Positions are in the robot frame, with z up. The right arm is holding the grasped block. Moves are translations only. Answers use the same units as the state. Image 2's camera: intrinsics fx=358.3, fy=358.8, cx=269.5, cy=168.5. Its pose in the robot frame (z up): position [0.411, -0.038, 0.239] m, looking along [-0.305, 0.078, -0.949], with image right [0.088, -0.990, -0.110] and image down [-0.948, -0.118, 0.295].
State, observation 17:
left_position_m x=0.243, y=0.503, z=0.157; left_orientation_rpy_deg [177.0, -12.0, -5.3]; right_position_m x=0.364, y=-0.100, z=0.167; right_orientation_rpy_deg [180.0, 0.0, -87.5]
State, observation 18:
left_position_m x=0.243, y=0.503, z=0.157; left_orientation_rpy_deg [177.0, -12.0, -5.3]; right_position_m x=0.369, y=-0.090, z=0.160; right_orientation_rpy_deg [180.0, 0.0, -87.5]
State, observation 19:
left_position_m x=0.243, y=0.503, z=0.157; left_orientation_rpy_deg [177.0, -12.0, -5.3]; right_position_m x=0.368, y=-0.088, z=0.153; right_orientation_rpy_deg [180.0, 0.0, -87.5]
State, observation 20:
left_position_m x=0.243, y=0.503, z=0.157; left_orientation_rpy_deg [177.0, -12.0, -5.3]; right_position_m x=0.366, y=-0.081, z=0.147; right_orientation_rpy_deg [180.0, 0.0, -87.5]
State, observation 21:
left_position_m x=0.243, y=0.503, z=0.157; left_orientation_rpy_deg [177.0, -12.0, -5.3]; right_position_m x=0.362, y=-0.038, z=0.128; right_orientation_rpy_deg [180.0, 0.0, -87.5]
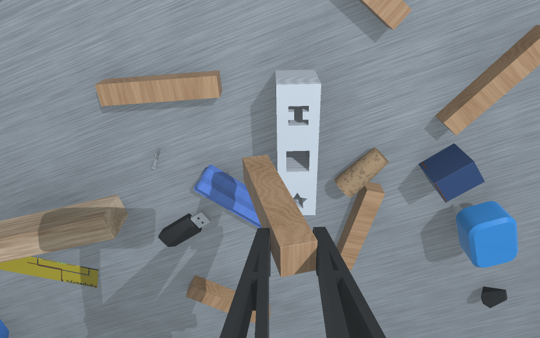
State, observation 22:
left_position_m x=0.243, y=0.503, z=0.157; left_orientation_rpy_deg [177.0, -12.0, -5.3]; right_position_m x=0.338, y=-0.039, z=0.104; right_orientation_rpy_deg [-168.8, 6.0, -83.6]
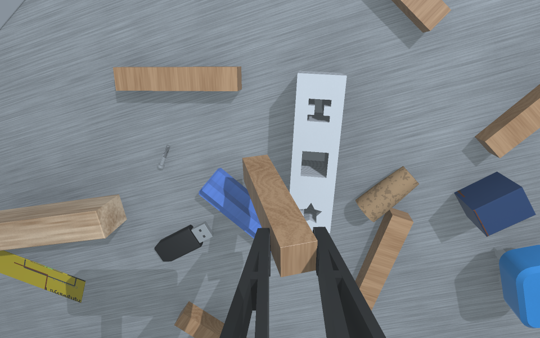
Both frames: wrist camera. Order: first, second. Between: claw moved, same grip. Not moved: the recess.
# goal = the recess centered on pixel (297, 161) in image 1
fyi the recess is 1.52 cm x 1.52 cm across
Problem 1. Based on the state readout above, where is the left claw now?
x=0.243, y=0.503, z=0.157
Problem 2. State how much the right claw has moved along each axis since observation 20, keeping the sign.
x=-0.028, y=0.042, z=-0.043
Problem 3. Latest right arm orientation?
[-168.8, 6.0, -83.6]
